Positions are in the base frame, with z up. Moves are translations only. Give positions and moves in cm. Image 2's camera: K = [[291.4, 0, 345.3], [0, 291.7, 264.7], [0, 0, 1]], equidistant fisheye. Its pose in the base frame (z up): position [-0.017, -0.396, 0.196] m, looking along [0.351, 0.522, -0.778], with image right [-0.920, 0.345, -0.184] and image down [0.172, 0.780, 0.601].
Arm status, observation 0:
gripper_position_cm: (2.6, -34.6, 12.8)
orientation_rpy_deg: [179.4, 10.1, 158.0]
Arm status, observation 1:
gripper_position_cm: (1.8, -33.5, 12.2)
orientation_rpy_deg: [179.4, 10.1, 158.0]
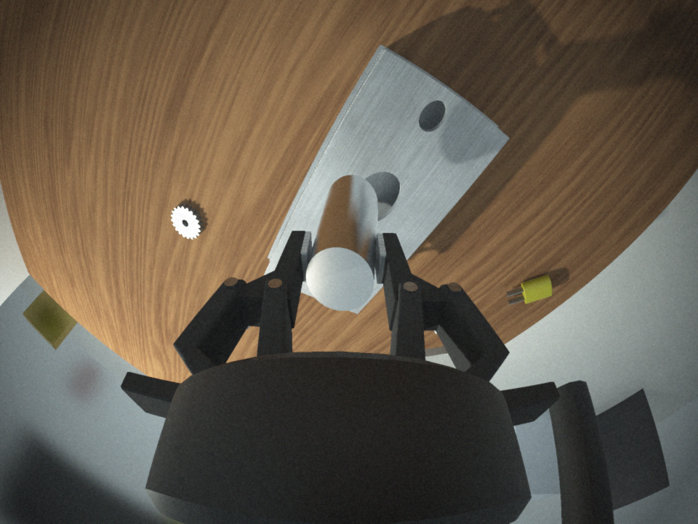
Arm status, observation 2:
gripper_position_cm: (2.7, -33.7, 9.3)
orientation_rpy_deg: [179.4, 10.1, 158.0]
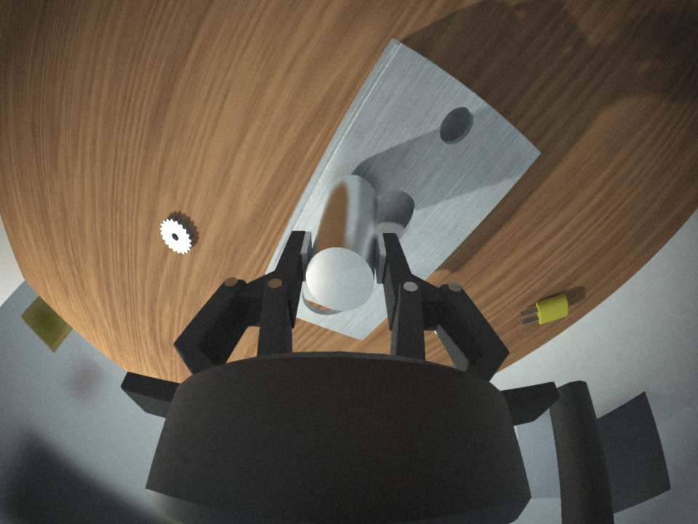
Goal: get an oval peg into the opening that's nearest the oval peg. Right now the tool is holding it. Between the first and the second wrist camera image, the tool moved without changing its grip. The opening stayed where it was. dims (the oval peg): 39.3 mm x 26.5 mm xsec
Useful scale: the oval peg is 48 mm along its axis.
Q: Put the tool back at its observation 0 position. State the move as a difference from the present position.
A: (-0.1, -0.9, 3.5)
